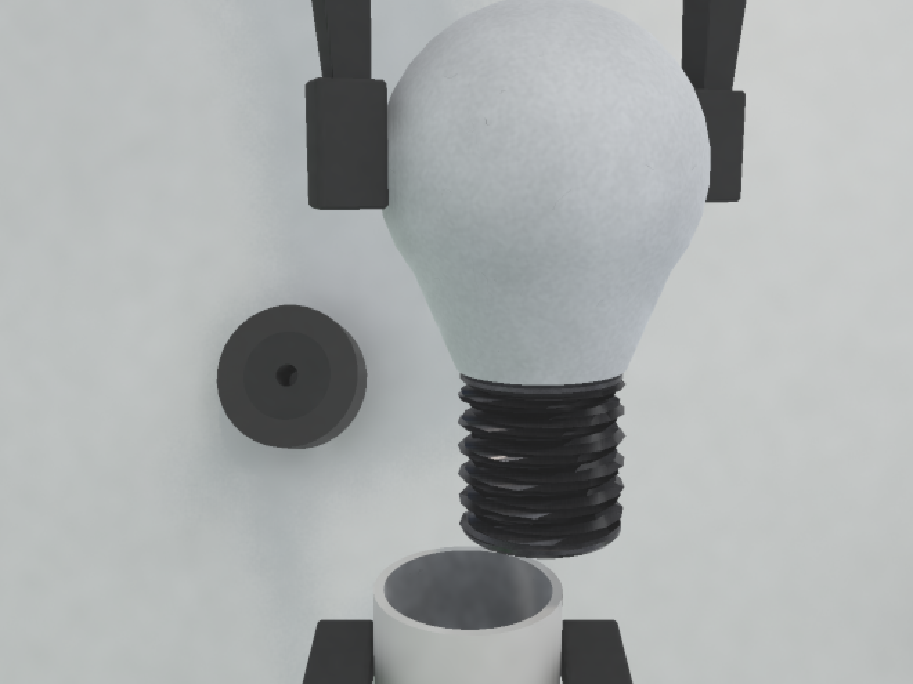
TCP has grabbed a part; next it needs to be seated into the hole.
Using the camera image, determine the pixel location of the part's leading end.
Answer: (540, 528)
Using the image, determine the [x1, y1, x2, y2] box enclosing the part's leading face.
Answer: [466, 502, 616, 558]
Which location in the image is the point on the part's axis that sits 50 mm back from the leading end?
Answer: (540, 209)
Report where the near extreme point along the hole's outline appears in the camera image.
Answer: (464, 629)
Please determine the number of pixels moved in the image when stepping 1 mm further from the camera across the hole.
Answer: 2.9
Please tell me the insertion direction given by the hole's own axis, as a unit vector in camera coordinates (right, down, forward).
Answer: [-0.01, 0.98, 0.18]
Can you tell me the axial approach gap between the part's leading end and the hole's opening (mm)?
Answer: 11.7 mm
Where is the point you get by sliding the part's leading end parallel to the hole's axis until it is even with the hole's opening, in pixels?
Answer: (539, 597)
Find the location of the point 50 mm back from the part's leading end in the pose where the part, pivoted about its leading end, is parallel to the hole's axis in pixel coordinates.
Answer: (548, 209)
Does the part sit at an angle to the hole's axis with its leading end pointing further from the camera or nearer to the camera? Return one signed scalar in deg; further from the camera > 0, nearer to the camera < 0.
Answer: -2
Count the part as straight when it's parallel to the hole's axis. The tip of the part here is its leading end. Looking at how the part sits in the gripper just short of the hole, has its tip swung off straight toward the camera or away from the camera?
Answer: Its tip has swung 2° toward the camera.
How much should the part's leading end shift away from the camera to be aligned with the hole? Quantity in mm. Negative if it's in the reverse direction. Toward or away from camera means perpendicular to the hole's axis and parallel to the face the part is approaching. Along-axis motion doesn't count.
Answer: 3.0
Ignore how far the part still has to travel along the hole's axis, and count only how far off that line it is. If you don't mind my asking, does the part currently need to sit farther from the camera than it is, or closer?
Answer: farther
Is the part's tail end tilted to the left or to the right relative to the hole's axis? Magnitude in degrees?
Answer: left, 1 degree
